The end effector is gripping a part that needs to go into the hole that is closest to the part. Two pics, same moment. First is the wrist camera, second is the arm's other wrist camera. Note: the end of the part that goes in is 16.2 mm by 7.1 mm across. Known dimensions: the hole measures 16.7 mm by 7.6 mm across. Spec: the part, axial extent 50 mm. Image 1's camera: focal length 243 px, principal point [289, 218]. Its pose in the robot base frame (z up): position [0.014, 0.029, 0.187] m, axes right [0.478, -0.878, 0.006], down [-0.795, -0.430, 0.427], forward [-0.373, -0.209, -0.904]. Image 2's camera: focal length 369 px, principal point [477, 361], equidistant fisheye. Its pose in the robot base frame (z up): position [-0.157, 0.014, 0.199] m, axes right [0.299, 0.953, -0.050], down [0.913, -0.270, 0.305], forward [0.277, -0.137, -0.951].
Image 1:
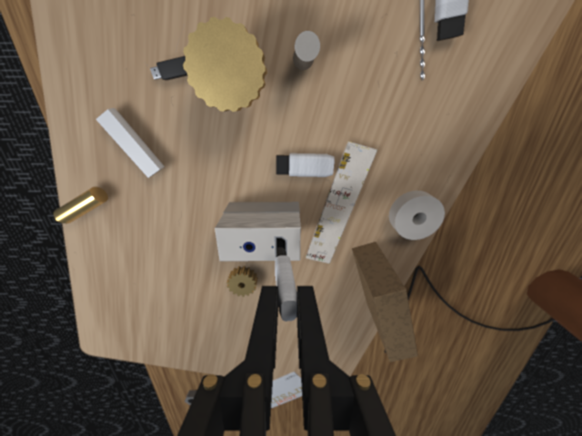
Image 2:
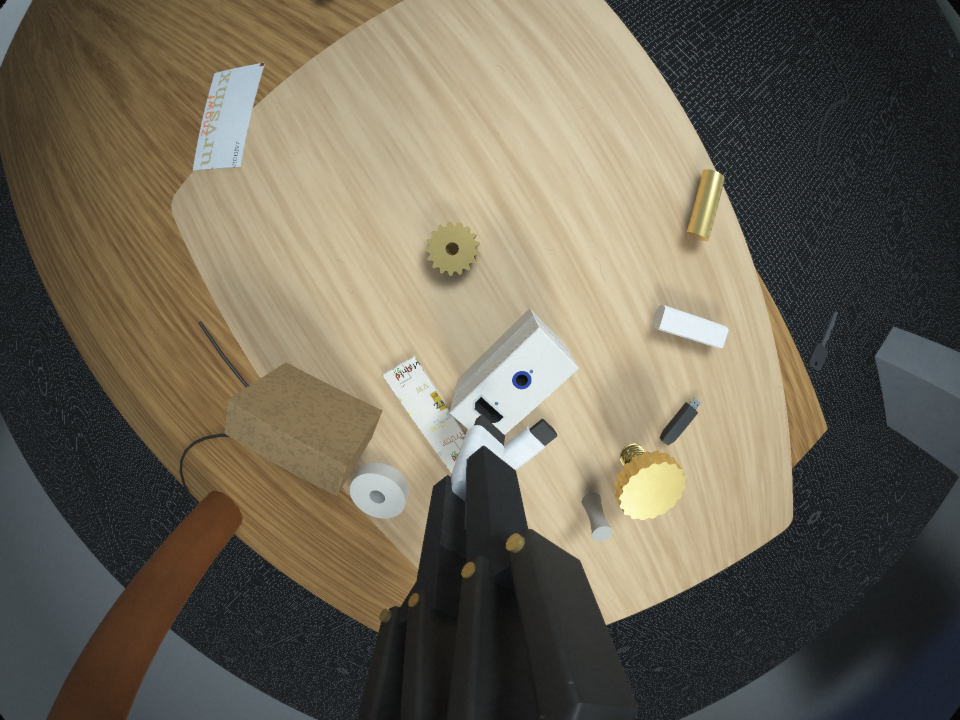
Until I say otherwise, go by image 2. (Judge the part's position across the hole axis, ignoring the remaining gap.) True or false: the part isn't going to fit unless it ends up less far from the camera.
True
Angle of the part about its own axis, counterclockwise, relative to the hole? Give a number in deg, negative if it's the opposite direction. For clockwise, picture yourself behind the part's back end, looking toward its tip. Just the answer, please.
-1
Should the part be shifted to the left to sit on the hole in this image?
Yes
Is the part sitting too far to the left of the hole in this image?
No
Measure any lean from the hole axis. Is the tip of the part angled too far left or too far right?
Too far right
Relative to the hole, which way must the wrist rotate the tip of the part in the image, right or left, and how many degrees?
Left, 6 degrees
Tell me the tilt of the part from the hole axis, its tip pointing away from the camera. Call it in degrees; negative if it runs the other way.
-3
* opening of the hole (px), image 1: [280, 246]
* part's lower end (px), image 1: [281, 256]
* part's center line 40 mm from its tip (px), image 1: [287, 298]
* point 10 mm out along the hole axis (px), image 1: [280, 254]
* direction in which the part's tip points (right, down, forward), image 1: [-0.12, -0.46, 0.88]
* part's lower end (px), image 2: [488, 428]
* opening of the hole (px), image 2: [487, 411]
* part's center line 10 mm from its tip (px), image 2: [485, 439]
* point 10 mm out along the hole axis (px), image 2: [487, 420]
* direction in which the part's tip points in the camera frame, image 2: [0.16, -0.35, 0.92]
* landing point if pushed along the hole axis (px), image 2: [489, 414]
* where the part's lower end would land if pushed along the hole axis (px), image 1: [281, 244]
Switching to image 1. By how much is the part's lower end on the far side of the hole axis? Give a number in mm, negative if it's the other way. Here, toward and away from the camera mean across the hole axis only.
-1.8
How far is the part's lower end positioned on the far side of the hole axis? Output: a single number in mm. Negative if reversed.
-1.8
